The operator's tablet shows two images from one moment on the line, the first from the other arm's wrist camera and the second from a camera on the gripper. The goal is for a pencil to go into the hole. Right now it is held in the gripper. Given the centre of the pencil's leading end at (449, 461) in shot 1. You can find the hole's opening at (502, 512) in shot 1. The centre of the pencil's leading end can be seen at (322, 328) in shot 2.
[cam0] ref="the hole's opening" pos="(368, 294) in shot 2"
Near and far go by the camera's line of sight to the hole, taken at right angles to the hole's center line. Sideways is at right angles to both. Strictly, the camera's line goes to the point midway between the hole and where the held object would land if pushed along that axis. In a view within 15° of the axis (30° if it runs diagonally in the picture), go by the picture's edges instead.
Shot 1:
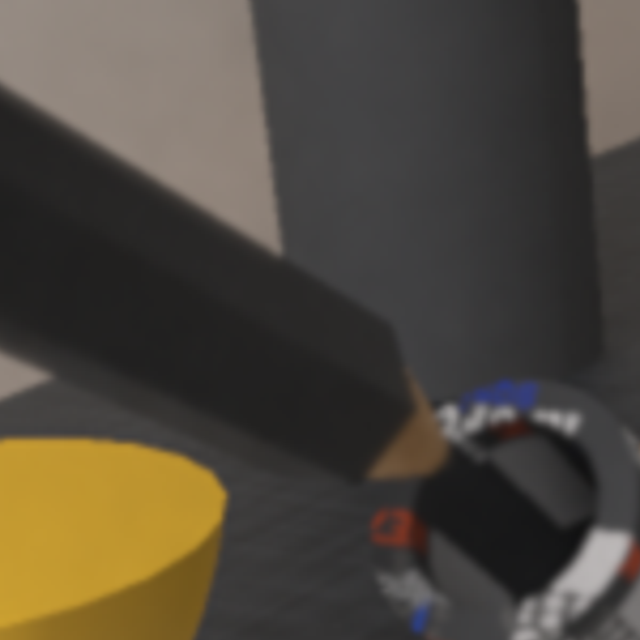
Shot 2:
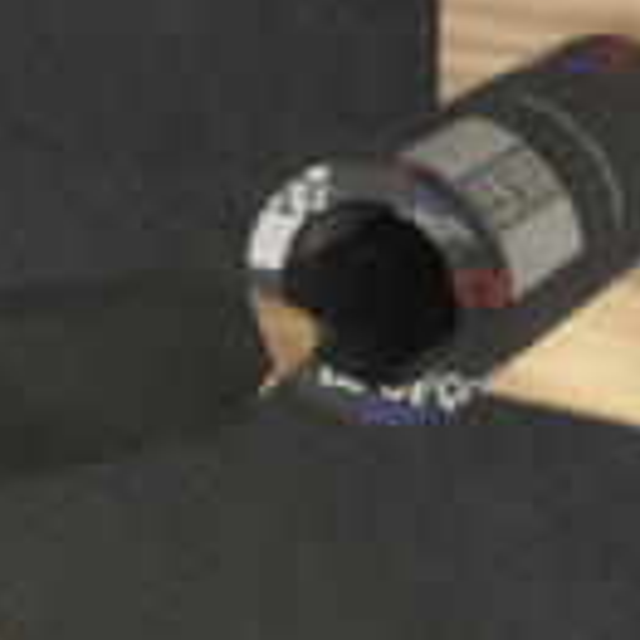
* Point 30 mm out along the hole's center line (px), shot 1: (269, 298)
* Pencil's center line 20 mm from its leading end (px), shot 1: (295, 380)
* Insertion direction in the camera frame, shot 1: [0.44, 0.34, 0.83]
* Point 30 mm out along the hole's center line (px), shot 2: (154, 429)
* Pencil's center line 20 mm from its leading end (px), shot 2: (161, 356)
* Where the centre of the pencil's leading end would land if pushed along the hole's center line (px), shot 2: (370, 298)
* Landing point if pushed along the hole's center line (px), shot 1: (500, 508)

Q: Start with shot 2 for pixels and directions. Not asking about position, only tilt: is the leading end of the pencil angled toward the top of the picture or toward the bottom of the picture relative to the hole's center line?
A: Down

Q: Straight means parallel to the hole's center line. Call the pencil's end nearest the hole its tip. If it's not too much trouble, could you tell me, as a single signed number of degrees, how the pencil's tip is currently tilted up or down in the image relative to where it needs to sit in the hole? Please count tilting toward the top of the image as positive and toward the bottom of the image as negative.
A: -10°

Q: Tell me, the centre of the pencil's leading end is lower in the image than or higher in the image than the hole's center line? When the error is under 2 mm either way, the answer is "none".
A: none

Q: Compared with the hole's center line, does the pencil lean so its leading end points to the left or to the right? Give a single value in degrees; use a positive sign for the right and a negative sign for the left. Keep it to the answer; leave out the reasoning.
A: 4

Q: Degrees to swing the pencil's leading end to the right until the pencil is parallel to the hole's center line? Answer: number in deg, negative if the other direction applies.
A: -4

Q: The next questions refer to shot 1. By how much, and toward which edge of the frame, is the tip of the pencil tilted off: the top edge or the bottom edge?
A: 7° toward the top edge

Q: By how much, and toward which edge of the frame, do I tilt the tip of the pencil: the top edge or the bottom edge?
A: 7° toward the bottom edge

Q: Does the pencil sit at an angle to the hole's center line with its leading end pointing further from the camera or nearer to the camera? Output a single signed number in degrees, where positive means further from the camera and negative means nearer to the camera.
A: 9

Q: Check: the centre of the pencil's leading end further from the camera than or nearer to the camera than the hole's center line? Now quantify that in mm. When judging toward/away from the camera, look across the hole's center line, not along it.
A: 0.3 mm further
